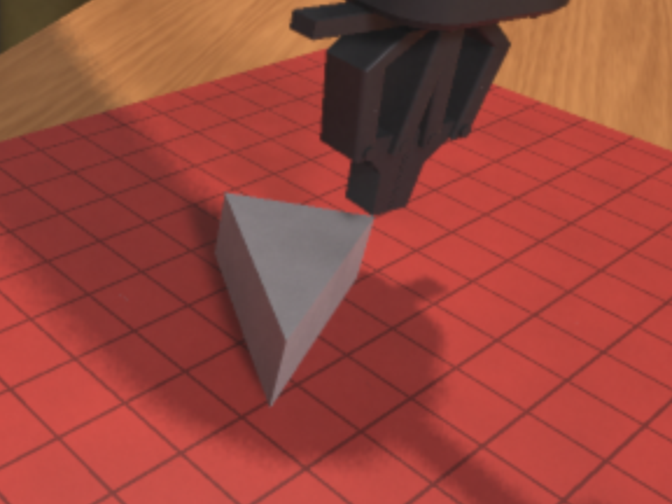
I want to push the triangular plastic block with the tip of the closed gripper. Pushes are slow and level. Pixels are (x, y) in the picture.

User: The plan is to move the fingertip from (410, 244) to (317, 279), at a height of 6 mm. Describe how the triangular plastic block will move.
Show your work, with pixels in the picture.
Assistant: In the picture, it goes mostly left.
The center of mass is at (287, 275). Projected to the push's height, it's at (283, 293).
The push's line passes through the center of mass.
Pushing left, through the center of mass, slides it with almost no turn.
Answer: It slides along with almost no turn.
